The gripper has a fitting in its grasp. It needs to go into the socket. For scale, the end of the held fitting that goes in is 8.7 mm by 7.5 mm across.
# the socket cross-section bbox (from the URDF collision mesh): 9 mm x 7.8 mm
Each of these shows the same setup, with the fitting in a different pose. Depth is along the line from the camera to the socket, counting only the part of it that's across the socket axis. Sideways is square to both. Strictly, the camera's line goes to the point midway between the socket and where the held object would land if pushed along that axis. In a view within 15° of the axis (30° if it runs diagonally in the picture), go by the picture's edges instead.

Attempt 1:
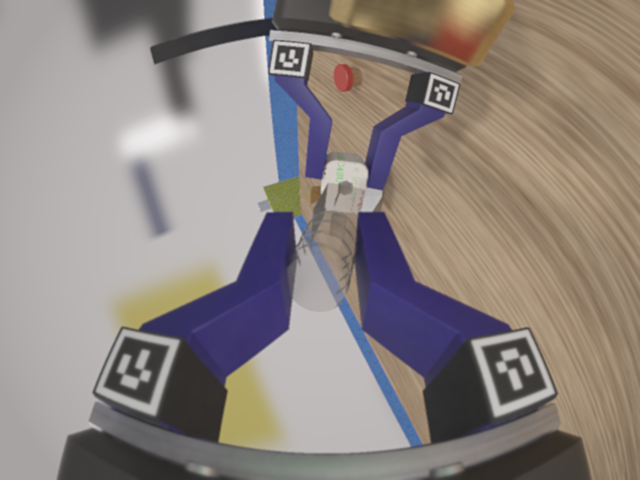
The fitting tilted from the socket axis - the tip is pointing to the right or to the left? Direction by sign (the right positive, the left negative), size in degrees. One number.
12
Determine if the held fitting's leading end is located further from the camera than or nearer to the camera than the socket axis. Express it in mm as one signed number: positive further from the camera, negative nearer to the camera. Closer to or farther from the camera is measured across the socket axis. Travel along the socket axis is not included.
-3.0
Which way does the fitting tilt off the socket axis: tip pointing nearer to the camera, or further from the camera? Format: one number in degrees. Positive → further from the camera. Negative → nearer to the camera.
4
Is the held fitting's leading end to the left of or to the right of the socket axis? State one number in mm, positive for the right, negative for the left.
1.1
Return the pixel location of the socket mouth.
[345, 188]
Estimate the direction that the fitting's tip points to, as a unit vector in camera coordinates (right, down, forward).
[0.23, -0.57, 0.79]
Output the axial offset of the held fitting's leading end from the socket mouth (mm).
9.5 mm

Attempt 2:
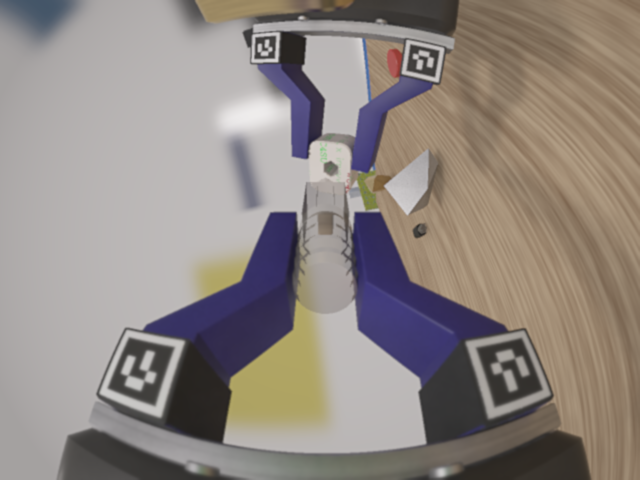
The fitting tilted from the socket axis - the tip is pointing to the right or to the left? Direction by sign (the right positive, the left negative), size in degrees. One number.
-15
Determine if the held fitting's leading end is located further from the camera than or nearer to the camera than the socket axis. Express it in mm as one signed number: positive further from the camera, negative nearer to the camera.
2.3
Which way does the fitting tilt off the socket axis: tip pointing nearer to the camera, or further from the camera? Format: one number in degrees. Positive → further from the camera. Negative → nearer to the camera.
14
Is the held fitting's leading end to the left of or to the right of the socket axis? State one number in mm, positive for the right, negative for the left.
3.1
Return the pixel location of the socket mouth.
[330, 169]
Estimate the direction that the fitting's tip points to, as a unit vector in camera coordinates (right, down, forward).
[0.01, -0.62, 0.78]
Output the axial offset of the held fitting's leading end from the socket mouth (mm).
11.1 mm

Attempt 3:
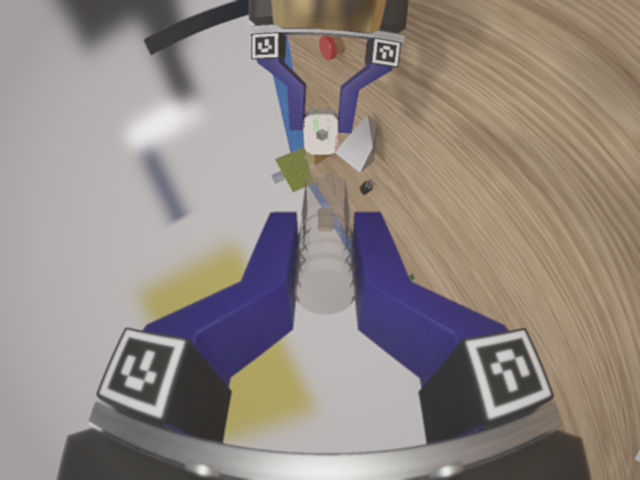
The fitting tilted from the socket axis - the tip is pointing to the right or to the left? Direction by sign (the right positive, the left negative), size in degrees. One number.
0
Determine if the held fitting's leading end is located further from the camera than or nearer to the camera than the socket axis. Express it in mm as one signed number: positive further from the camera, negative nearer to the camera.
0.6
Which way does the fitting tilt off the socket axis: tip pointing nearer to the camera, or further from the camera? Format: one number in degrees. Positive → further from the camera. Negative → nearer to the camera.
1
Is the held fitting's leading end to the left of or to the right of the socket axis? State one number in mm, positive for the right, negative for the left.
2.3
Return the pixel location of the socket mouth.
[322, 135]
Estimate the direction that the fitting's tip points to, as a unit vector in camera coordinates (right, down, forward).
[0.01, -0.68, 0.73]
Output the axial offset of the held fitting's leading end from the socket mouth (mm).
58.8 mm

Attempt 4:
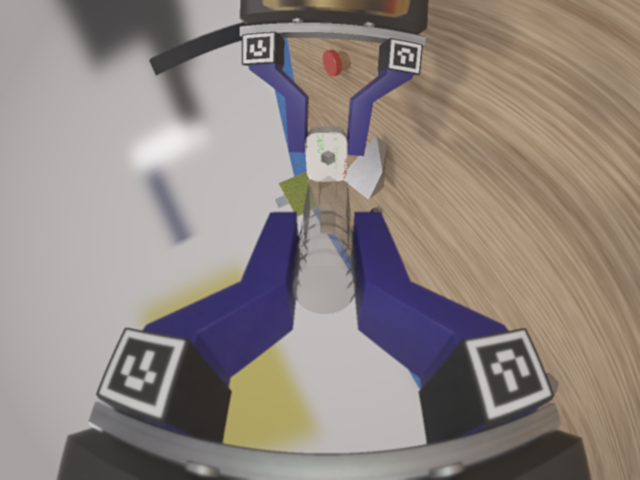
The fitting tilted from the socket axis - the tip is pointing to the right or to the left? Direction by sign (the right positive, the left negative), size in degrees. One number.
1
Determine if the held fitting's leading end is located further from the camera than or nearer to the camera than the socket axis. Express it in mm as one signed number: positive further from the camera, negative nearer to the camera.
4.7
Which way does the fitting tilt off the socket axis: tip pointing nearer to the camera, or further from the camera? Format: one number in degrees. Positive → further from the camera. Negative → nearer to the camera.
-1
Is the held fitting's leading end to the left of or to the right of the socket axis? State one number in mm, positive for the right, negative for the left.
0.2
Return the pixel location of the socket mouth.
[328, 158]
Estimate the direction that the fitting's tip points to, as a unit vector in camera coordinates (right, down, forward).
[0.04, -0.64, 0.77]
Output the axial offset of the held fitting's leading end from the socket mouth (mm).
23.0 mm

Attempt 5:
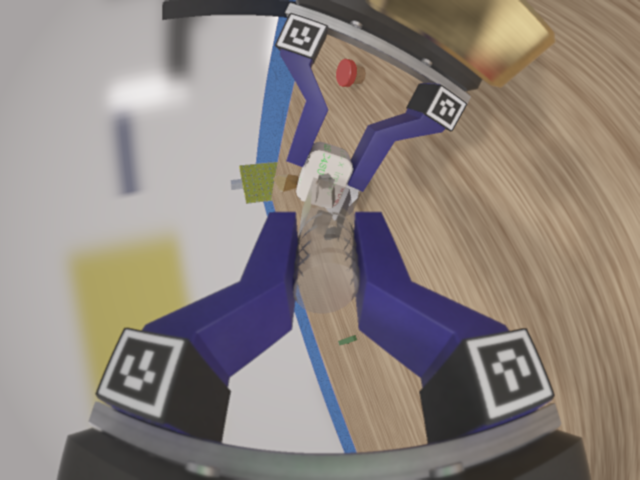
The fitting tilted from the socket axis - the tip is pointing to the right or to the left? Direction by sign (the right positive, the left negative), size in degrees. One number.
0
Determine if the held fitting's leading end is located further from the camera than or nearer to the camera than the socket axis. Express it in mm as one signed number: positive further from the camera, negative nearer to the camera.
0.0
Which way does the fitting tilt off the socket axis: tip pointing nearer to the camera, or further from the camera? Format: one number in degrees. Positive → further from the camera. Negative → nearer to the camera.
0
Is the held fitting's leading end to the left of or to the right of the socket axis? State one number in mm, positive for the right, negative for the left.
0.0
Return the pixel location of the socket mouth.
[325, 181]
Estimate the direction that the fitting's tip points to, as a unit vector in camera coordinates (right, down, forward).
[0.01, -0.62, 0.78]
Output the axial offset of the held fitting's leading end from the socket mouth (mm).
4.3 mm

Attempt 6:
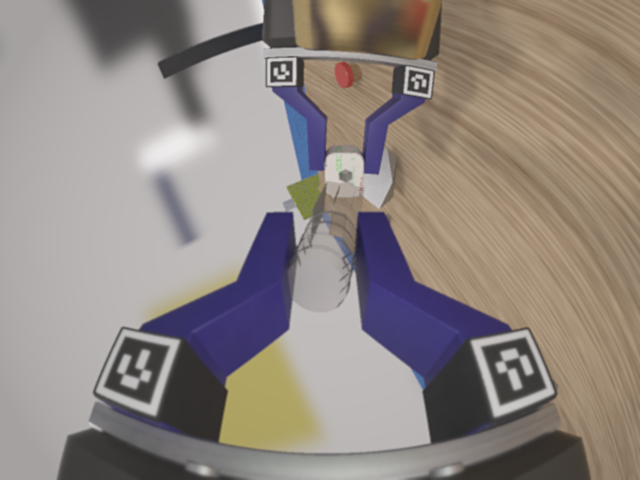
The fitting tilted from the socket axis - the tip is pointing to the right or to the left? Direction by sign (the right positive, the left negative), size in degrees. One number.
10
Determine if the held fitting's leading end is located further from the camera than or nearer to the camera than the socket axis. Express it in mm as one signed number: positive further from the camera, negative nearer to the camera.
-6.5
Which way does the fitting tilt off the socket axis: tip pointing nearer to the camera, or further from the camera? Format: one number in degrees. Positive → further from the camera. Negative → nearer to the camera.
2
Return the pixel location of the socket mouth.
[345, 176]
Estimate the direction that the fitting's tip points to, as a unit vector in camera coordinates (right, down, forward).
[0.22, -0.59, 0.78]
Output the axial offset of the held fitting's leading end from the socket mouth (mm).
29.7 mm

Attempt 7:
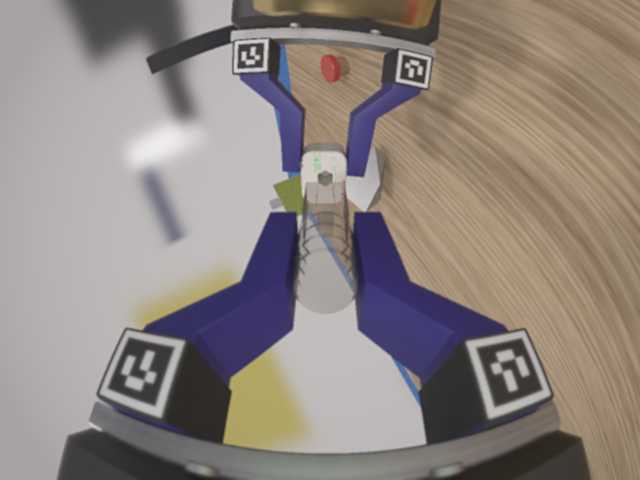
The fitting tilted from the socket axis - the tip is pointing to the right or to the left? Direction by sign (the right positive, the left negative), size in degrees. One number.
0
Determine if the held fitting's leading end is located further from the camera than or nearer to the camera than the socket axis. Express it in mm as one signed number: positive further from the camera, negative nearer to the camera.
0.0
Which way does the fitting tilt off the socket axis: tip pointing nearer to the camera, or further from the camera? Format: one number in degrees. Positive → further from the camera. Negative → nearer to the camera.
0
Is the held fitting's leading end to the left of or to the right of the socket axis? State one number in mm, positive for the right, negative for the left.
0.0
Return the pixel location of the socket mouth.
[325, 178]
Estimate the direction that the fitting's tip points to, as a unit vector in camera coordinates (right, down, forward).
[0.01, -0.62, 0.78]
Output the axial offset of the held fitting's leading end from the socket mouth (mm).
7.8 mm

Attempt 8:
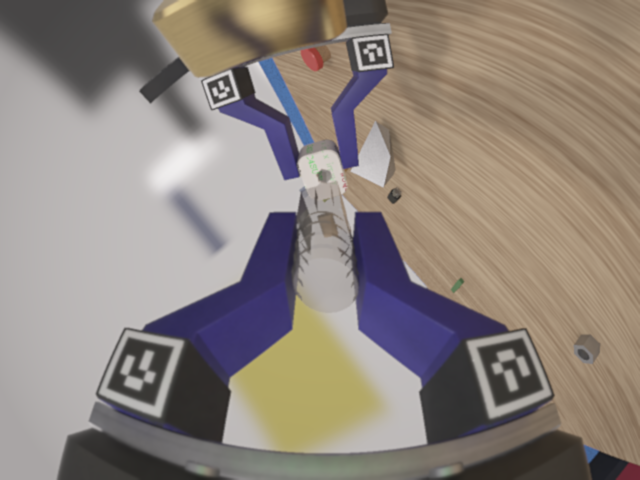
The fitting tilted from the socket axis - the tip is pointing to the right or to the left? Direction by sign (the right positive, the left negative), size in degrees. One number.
0
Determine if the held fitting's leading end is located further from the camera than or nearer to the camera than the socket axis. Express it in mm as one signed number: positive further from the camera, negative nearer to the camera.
-1.7
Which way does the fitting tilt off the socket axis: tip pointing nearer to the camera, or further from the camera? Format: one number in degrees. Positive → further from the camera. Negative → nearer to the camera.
8
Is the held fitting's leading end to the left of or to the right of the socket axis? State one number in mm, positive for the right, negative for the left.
-0.5
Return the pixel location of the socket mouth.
[324, 176]
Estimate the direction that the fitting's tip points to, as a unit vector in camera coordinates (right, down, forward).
[0.00, -0.58, 0.81]
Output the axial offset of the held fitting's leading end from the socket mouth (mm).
16.4 mm
